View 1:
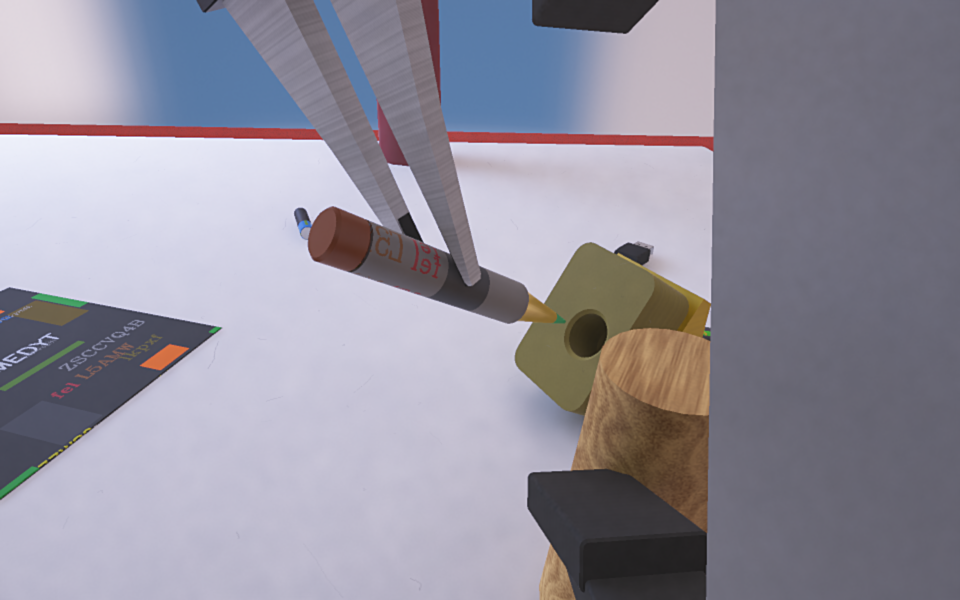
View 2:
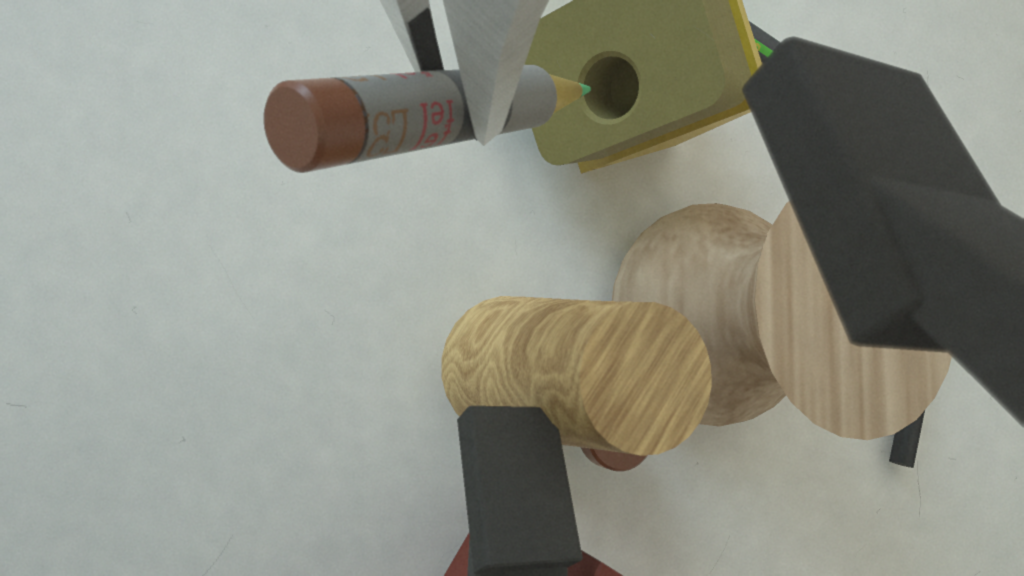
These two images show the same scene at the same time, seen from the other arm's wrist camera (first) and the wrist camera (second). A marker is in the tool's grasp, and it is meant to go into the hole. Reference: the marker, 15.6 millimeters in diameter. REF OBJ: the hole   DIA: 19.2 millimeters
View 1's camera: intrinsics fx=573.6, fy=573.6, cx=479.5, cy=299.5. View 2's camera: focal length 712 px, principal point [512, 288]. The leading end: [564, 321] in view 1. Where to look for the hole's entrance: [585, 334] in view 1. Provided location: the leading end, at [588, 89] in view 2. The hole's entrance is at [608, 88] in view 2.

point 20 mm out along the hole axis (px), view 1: [556, 321]
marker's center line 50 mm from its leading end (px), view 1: [477, 289]
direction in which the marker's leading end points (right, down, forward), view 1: [0.69, 0.24, 0.69]
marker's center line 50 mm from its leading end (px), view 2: [490, 101]
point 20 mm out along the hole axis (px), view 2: [578, 87]
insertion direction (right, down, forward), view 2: [0.54, -0.22, 0.81]
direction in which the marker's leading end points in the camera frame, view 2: [0.55, -0.28, 0.79]
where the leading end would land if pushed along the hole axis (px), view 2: [612, 89]
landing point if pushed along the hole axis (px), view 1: [588, 332]
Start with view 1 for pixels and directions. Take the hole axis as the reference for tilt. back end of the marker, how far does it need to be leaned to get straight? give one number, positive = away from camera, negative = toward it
+3°
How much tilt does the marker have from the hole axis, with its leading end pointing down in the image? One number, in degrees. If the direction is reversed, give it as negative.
-3
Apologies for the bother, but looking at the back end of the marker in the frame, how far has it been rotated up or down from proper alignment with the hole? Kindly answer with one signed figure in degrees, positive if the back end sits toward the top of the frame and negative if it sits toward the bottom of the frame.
-3°
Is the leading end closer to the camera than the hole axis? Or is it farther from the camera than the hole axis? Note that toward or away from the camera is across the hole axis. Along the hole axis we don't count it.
closer
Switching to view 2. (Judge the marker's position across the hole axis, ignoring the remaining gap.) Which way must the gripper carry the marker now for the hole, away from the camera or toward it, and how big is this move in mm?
Away from the camera, 1.6 mm.
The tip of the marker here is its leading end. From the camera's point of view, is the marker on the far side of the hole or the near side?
The near side
